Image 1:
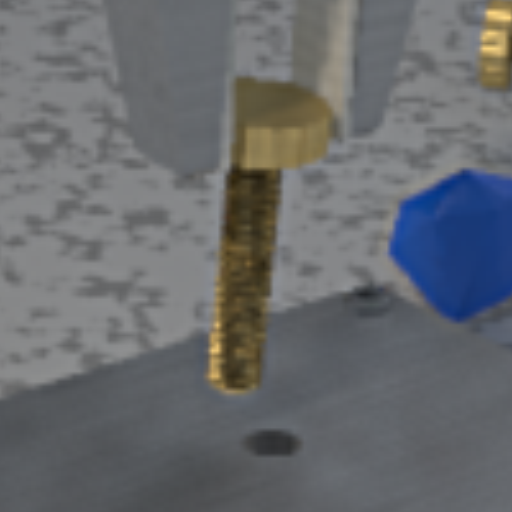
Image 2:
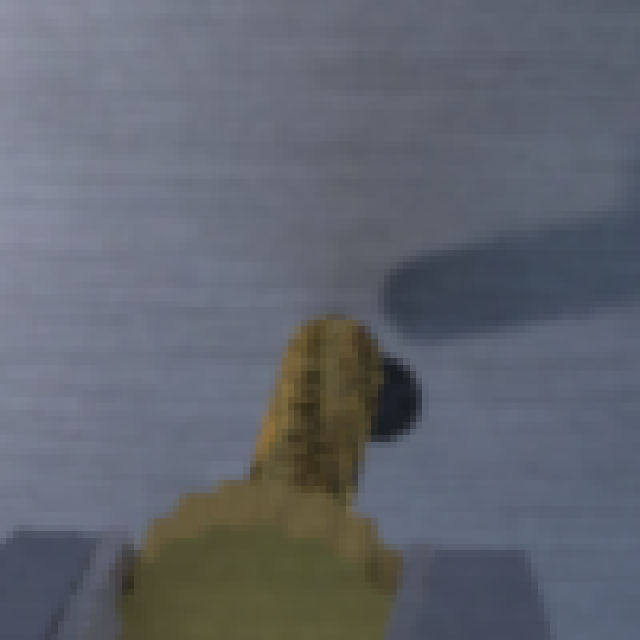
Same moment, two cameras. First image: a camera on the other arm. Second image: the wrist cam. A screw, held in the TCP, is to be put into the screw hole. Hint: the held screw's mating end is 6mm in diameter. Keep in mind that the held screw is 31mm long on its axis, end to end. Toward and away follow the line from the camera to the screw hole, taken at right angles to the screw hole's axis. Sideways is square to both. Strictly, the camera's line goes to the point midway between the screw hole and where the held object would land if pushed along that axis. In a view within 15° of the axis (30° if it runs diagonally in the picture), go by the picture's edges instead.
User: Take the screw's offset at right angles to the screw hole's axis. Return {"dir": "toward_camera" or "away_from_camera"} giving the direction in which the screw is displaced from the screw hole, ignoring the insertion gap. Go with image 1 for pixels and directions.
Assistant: {"dir": "away_from_camera"}
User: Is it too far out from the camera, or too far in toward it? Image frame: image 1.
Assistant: Too far out from the camera, 3.3 mm.
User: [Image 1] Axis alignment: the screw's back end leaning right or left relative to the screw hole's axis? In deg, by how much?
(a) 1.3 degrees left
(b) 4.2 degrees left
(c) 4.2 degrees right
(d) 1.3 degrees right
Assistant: c
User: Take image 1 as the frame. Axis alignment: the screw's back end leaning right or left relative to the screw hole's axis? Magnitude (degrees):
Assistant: 4.2 degrees right
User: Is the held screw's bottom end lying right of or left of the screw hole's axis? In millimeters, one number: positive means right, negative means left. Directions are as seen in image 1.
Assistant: -4.3
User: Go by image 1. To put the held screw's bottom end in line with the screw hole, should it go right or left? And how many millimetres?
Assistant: 4.3 mm right
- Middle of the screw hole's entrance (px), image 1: (272, 443)
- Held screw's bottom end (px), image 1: (234, 381)
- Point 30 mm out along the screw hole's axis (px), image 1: (279, 172)
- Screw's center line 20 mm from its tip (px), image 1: (251, 204)
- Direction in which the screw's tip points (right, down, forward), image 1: [-0.10, 0.82, 0.57]
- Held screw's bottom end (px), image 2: (334, 356)
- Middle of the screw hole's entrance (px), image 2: (372, 397)
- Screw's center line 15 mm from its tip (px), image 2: (302, 482)
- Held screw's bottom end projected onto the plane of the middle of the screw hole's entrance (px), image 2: (349, 320)
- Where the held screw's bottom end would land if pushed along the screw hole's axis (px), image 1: (233, 428)
